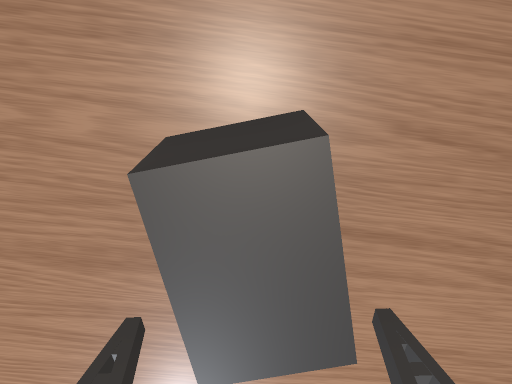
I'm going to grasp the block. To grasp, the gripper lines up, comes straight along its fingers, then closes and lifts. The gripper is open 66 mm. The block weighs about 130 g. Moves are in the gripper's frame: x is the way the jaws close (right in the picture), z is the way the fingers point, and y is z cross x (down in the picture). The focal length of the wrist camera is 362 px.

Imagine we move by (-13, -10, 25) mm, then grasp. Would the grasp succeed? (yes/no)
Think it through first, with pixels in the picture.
Open fingertips: (113, 237) and (315, 230)
Their height above the table: 18 mm
Way in: a finger hits the block at (341, 301).
Answer: no

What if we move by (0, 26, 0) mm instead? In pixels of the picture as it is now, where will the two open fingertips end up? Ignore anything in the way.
(159, 370) and (360, 363)

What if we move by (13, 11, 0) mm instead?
(194, 344) and (411, 336)

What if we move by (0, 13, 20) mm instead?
(163, 297) and (351, 290)
